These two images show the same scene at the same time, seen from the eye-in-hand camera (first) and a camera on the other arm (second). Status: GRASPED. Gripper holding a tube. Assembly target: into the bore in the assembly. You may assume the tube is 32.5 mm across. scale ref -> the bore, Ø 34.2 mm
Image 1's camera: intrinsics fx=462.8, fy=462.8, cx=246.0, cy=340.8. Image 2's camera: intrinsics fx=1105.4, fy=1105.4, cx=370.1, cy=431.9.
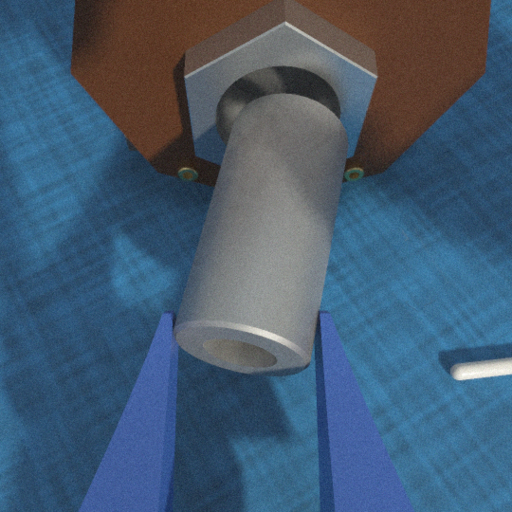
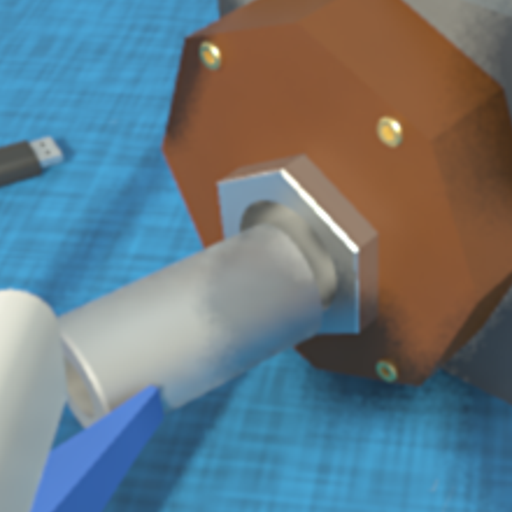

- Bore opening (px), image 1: (277, 121)
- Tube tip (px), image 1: (289, 143)
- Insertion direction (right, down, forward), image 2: [0.62, -0.58, 0.54]

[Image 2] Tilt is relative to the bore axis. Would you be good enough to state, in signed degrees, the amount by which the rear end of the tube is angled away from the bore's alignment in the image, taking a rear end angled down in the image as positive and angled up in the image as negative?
-10°

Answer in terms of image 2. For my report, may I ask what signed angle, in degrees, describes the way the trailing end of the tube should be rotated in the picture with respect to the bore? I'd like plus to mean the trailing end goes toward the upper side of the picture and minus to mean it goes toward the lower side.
-10°
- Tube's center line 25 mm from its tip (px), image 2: (206, 320)
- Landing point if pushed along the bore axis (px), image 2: (297, 271)
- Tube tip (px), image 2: (284, 281)
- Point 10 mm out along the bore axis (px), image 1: (278, 150)

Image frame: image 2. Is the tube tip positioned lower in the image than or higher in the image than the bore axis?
Lower

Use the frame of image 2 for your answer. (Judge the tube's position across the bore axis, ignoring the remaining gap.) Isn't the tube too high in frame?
No
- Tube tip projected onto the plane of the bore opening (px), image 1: (288, 129)
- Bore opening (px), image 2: (287, 258)

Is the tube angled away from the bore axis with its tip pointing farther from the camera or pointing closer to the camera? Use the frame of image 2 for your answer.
Closer
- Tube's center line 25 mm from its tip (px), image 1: (271, 218)

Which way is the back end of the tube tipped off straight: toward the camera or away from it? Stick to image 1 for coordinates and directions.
The back end is tipped toward the camera.

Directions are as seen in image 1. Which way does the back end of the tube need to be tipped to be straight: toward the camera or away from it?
The back end needs to be tipped away from the camera.
